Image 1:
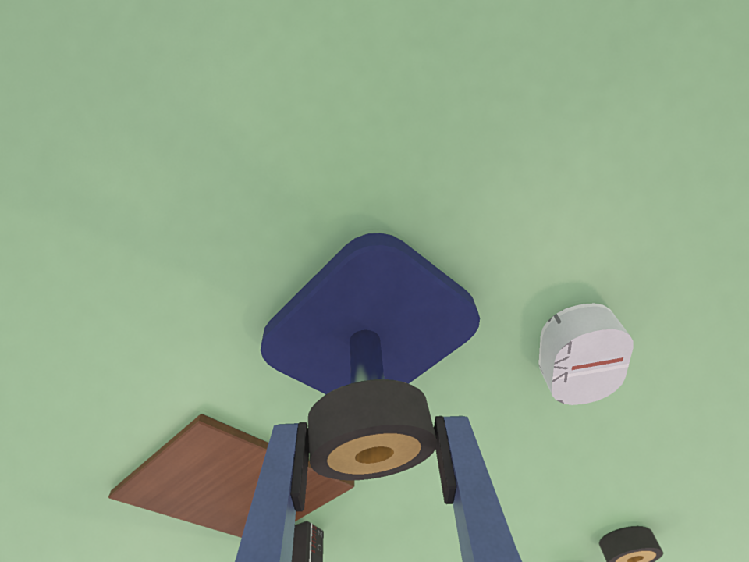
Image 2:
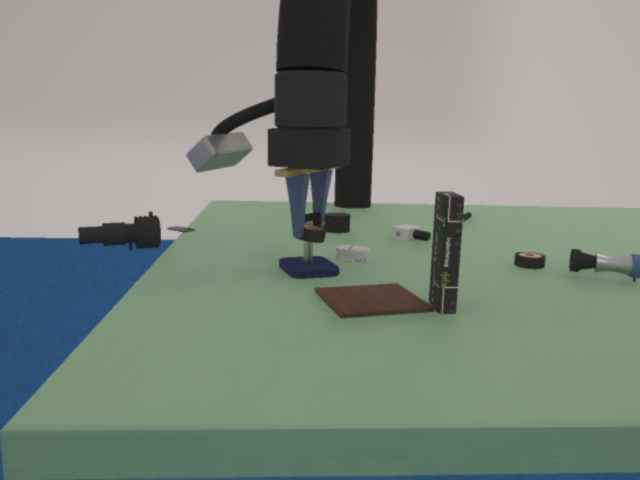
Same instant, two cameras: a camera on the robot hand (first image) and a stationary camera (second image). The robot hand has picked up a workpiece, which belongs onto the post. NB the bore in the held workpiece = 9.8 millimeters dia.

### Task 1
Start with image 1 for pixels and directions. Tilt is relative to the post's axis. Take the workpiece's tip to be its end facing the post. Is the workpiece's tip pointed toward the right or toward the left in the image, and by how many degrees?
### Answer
Toward the left, 5°
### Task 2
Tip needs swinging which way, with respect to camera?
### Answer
Away from the camera.
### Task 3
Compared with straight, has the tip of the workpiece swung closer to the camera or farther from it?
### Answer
closer
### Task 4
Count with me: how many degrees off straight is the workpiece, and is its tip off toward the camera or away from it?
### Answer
9 degrees, toward the camera.
